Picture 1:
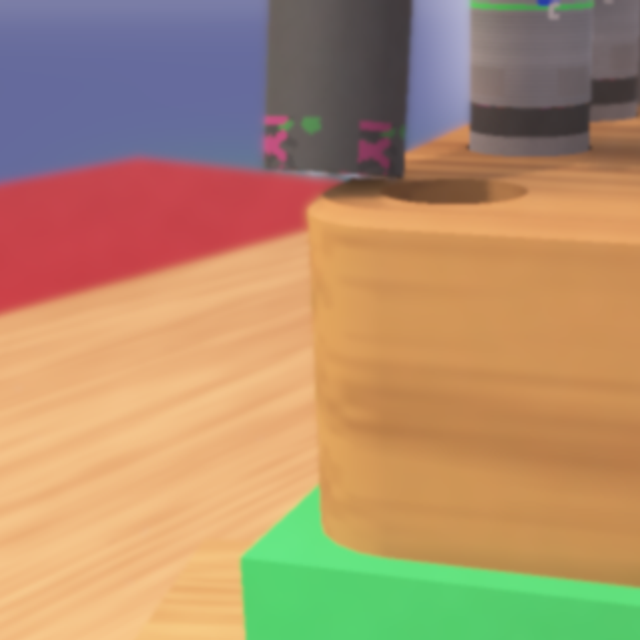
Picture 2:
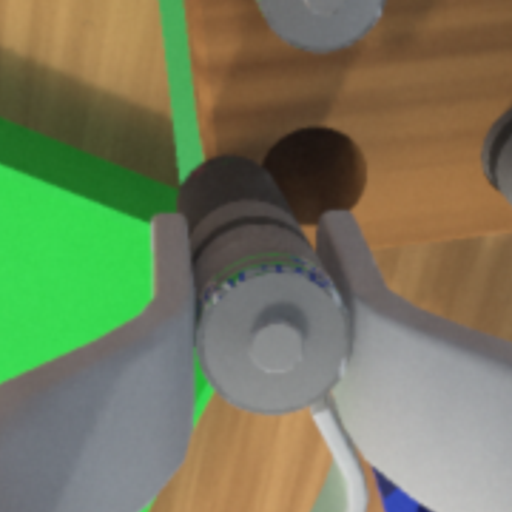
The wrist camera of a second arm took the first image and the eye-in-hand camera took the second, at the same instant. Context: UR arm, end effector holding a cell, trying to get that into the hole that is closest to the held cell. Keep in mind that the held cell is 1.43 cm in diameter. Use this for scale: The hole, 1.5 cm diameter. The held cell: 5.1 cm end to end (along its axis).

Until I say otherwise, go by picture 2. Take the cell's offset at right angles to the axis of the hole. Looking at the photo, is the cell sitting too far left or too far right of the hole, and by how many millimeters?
Too far left, 12.3 mm

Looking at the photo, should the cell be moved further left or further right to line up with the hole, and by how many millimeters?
Further right, 12.3 mm

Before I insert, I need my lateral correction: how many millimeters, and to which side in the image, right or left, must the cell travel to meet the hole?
12.3 mm, right

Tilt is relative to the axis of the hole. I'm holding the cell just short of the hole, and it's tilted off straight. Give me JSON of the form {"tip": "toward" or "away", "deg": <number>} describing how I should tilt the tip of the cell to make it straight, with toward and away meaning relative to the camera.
{"tip": "toward", "deg": 10}

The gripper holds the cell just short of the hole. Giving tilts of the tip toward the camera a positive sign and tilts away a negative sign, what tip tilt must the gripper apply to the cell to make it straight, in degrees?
+10°

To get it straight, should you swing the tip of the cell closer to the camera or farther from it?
closer

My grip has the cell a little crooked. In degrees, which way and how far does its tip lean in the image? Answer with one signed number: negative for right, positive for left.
3°
